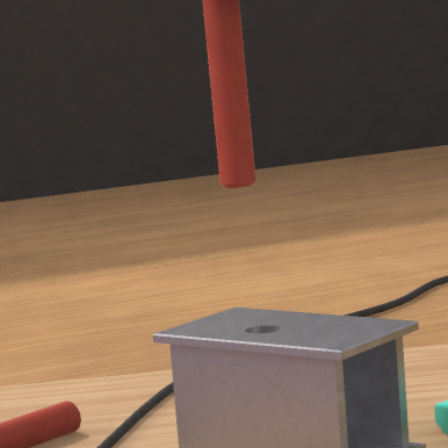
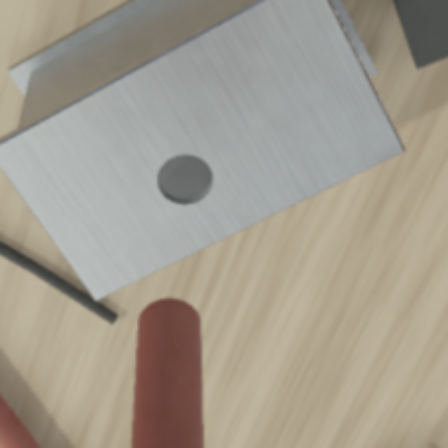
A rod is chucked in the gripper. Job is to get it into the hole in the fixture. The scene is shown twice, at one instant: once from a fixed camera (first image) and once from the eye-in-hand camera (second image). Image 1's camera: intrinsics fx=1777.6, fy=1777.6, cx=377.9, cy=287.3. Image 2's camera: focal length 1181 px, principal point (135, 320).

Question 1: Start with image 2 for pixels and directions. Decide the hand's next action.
Shift the rod 2.6 mm right and 2.5 mm toward the camera. Then guide it straight in.
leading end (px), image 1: (238, 185)
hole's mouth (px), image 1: (263, 329)
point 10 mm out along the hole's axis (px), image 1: (260, 288)
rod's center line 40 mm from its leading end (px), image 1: (222, 17)
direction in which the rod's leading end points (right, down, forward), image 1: [0.08, 0.98, 0.19]
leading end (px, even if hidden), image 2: (169, 320)
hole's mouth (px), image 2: (185, 180)
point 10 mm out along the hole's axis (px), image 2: (186, 211)
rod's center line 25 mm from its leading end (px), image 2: (167, 444)
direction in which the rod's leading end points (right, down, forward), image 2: [0.03, -0.58, 0.82]
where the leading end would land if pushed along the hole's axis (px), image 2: (168, 194)
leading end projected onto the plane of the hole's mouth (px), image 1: (249, 329)
